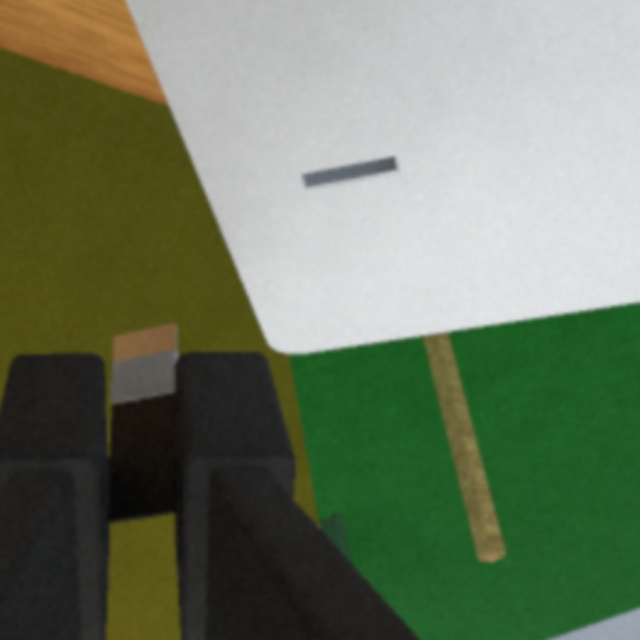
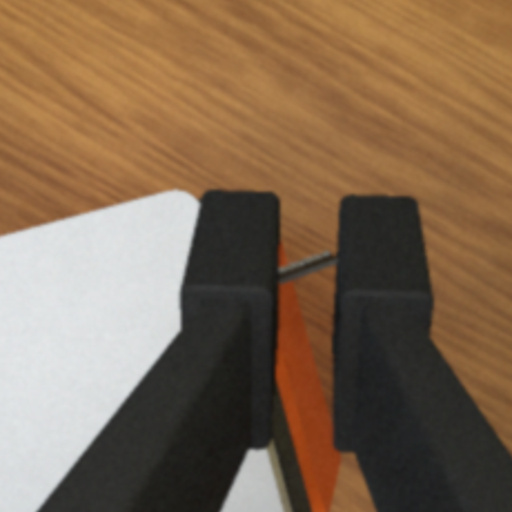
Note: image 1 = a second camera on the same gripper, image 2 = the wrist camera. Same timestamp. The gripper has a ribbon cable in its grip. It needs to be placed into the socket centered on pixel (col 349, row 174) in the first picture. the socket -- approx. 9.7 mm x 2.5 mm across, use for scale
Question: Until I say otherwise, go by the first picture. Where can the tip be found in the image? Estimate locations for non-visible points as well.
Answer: (146, 332)

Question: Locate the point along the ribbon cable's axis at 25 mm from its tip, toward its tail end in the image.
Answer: (140, 511)

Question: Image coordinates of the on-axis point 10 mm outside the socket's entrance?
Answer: (359, 254)

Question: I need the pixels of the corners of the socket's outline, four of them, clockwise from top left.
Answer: (301, 175), (395, 157), (397, 172), (305, 190)

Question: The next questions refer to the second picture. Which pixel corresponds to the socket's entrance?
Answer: (163, 433)

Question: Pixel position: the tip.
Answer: (302, 262)

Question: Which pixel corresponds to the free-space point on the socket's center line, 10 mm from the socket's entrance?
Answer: (153, 441)

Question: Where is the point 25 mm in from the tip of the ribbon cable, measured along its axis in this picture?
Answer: (309, 270)

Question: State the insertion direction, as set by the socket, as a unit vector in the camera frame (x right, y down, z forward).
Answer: [-0.01, 0.05, 1.00]

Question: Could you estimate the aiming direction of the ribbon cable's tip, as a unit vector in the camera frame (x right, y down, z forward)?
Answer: [-0.04, -0.05, 1.00]

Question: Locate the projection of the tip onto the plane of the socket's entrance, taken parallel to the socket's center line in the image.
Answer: (302, 263)

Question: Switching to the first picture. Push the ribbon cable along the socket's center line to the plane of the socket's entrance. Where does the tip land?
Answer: (145, 313)

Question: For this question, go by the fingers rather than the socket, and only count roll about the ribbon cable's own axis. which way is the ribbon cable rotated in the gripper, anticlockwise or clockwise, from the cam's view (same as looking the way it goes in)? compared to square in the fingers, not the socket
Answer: anticlockwise

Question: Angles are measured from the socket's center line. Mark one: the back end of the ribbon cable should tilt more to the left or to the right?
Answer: right

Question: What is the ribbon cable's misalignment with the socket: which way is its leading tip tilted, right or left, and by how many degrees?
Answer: Right, 2 degrees

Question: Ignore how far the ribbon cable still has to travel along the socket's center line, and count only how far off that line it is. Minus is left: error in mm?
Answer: -24.3 mm

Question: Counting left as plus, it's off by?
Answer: 24.3 mm

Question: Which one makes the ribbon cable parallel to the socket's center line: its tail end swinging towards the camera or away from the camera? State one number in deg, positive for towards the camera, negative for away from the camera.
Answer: -6

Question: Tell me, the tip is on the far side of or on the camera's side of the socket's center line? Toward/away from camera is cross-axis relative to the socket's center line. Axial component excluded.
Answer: Far side

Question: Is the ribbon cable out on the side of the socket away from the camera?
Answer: Yes

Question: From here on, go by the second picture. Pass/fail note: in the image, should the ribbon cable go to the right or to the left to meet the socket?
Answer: To the left

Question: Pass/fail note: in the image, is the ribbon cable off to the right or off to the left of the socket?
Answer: Off to the right

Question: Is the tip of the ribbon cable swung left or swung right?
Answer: It's swung left.

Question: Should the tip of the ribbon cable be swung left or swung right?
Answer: It should be swung right.
